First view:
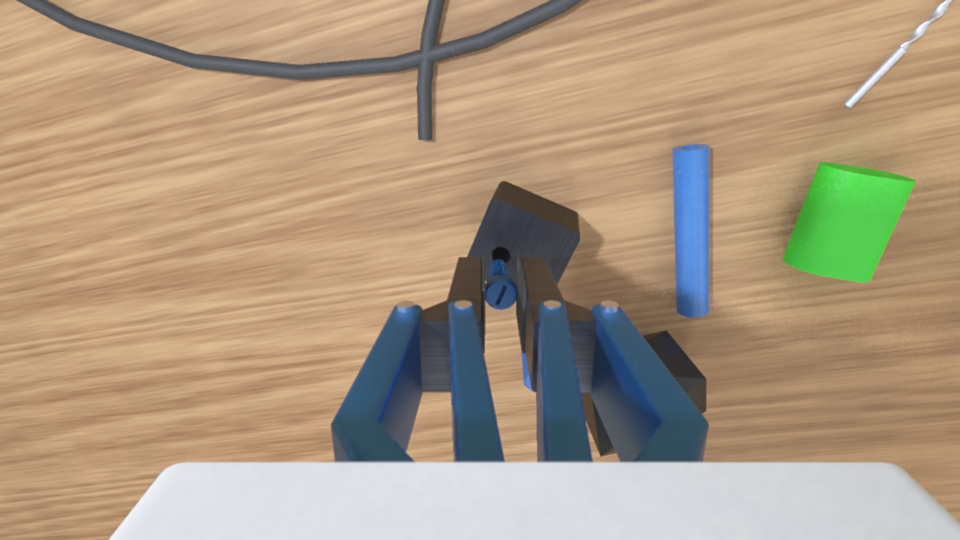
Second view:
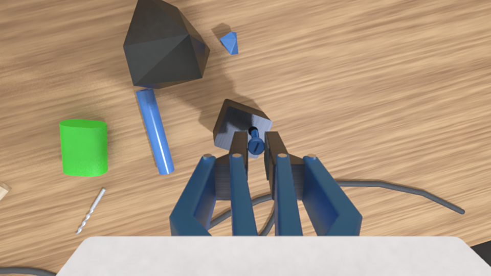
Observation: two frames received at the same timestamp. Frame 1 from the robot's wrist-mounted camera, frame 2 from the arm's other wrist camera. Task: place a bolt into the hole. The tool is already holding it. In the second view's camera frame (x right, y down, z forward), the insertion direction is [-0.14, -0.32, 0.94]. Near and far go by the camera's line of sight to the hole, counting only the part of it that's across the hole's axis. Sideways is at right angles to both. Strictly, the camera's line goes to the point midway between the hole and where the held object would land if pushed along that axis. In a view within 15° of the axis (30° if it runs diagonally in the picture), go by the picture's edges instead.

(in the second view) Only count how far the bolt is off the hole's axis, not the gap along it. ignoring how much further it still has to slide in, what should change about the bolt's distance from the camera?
make it farther
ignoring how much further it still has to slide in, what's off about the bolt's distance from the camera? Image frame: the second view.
it's too close
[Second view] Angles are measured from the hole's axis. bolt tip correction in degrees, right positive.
-8
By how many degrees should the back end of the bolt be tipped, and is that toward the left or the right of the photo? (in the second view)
8°, toward the right.
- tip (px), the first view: (498, 266)
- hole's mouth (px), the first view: (500, 256)
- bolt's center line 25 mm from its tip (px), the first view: (500, 290)
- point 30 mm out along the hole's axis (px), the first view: (491, 285)
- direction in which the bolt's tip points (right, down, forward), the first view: [0.00, -0.35, 0.94]
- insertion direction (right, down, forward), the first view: [0.14, -0.37, 0.92]
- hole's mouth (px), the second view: (253, 131)
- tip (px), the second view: (254, 133)
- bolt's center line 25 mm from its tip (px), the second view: (256, 145)
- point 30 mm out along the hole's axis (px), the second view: (260, 144)
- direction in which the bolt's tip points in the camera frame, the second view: [0.00, -0.35, 0.94]
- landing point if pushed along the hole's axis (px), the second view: (253, 129)
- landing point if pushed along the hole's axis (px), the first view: (500, 258)
